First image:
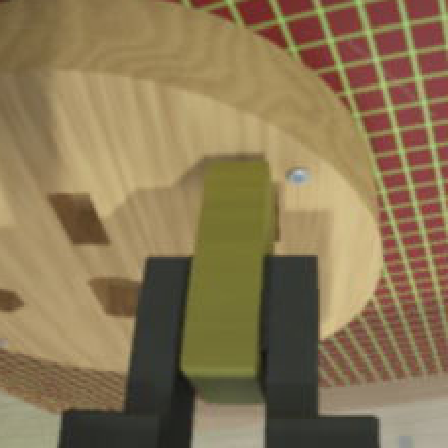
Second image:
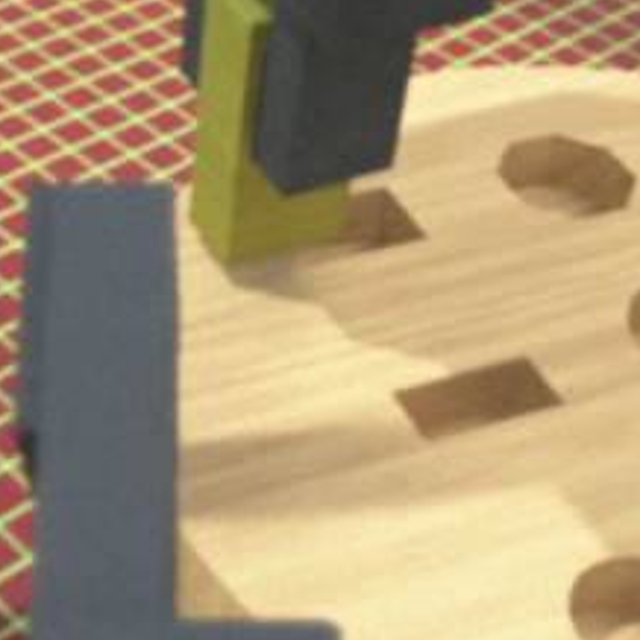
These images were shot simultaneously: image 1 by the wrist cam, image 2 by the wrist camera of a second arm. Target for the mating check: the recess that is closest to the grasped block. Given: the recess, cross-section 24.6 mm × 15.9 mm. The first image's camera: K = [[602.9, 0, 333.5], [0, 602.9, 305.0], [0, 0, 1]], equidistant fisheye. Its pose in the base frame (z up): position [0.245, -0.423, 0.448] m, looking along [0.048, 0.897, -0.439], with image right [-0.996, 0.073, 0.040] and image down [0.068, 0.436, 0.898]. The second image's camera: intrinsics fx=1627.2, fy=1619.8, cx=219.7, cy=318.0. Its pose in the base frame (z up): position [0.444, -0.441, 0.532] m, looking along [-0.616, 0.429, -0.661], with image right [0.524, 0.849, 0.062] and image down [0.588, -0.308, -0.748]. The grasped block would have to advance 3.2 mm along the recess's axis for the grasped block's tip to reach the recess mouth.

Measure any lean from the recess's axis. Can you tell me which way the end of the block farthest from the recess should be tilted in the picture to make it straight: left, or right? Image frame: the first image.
Right
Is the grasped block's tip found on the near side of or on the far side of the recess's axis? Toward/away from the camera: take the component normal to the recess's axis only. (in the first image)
Near side
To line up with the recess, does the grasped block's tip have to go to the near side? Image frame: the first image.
No
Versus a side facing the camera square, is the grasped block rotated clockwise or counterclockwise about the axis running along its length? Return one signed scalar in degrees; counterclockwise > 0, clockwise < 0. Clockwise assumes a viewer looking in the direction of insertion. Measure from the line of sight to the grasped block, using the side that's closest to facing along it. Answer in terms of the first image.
10.6
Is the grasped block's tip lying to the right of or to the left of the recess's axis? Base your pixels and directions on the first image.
Left
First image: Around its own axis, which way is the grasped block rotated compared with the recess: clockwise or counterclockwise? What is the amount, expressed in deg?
3.9 deg counterclockwise
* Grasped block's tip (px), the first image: [243, 190]
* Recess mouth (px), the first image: [248, 217]
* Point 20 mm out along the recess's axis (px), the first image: [245, 285]
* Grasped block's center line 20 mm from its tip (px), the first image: [236, 264]
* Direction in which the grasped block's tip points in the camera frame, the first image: [0.00, -0.90, 0.44]
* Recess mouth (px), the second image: [344, 225]
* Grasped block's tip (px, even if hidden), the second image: [264, 229]
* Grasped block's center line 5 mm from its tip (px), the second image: [267, 207]
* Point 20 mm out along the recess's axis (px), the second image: [358, 130]
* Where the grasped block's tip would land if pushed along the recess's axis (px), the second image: [263, 244]
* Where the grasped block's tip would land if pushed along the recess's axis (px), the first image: [244, 179]
